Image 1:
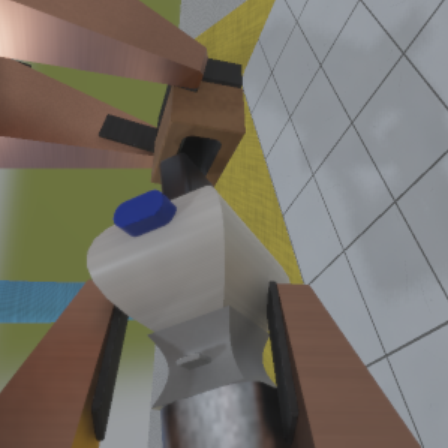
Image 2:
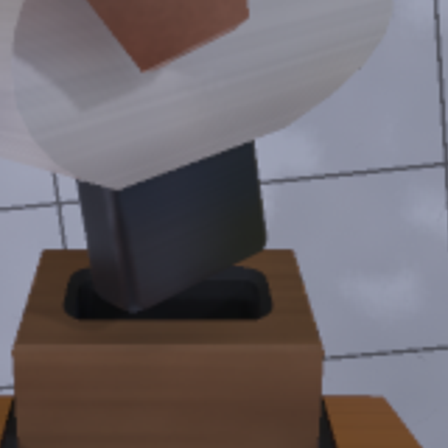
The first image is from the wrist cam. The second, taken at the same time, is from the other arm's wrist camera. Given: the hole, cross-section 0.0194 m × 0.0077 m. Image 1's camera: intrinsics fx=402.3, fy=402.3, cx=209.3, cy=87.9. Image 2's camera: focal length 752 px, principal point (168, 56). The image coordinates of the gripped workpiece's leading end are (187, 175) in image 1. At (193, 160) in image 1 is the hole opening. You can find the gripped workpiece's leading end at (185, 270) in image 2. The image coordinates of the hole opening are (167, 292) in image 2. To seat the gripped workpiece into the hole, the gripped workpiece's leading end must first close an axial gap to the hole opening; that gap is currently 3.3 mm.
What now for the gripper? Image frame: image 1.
Tilt the gripped workpiece's tail end 10 deg to the left and 7 deg away from the viewer, pivoting on its tip. Turn it 39 deg clockwise, as seen from its tail end. Shift the gripped workpiece 1.4 mm to the right and 1.6 mm toward the viewer. Then guide it straight in.
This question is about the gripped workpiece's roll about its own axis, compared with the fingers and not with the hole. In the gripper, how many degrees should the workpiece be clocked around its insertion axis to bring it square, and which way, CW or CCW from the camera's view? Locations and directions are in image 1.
26° CW
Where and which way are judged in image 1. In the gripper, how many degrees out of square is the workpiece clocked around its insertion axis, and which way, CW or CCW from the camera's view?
26° CCW
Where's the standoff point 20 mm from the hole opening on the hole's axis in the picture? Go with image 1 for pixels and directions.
(190, 239)
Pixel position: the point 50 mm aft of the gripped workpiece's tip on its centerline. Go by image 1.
(229, 433)
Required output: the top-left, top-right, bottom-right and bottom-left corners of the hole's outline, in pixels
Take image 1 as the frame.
(187, 137), (219, 142), (199, 181), (171, 177)
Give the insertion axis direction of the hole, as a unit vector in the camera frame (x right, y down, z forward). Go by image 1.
[0.01, -0.75, 0.67]
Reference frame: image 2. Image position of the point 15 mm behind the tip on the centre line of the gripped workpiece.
(163, 127)
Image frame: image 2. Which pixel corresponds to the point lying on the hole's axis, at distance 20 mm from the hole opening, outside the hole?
(167, 112)
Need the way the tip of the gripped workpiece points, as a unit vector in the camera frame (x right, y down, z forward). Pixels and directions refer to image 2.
[0.15, 0.98, 0.13]
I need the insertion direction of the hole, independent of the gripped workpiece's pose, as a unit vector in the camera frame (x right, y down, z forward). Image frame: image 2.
[0.00, 0.96, 0.28]
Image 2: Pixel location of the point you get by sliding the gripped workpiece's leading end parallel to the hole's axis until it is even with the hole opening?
(185, 298)
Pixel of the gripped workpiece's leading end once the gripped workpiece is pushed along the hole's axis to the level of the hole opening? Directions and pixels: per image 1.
(188, 163)
